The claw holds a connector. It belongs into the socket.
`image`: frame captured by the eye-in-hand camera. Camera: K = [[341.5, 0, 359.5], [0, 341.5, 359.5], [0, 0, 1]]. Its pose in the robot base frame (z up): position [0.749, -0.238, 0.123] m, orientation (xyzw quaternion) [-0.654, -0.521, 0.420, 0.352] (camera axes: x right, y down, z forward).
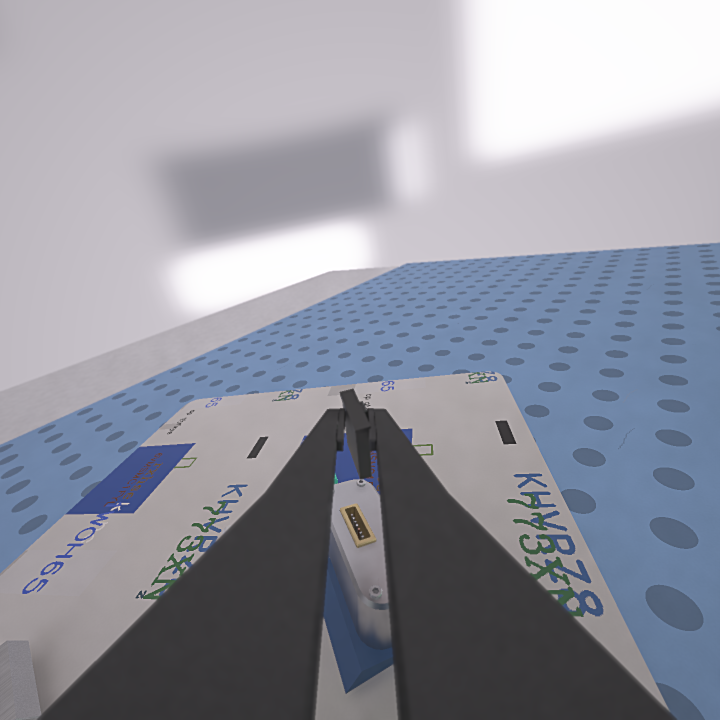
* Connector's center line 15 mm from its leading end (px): (356, 432)
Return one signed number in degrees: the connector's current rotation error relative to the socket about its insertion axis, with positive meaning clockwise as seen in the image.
5
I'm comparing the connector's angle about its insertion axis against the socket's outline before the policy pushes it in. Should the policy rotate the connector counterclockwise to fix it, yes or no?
Yes.
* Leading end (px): (359, 459)
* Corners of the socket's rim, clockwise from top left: (344, 509), (355, 505), (371, 536), (359, 540)
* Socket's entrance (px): (357, 522)
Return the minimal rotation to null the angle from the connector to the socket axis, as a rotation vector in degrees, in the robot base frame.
[-5, -17, 3]
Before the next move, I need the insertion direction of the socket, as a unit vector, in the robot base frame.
[0.06, -0.19, -0.98]
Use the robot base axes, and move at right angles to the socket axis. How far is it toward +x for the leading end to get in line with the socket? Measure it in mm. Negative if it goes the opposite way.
-1.7
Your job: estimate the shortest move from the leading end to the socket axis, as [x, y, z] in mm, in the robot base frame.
[-1.7, -0.6, 0.0]
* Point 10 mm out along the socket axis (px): (357, 502)
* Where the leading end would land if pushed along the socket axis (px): (358, 525)
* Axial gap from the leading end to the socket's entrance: 31.3 mm
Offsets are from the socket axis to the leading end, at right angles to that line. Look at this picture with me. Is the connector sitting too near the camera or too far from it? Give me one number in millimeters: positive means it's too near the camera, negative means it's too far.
+1.6 mm
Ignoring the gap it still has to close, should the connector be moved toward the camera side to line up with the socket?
No
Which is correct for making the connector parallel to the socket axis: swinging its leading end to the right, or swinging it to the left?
Left
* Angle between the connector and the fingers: 73°
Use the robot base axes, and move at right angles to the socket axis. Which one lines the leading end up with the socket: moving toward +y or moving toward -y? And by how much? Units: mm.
-y, 0.6 mm
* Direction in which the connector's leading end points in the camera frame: [0.06, 0.80, 0.60]
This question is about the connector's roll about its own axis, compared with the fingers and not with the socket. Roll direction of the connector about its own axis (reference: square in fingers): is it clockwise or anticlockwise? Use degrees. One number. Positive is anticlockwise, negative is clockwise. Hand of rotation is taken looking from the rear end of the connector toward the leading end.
+17
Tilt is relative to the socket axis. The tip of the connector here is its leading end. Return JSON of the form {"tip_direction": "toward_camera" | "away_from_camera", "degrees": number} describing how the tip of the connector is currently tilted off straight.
{"tip_direction": "away_from_camera", "degrees": 17}
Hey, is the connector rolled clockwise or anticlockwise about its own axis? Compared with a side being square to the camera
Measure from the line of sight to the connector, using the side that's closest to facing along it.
Anticlockwise
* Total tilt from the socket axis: 18°
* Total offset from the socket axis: 1.8 mm
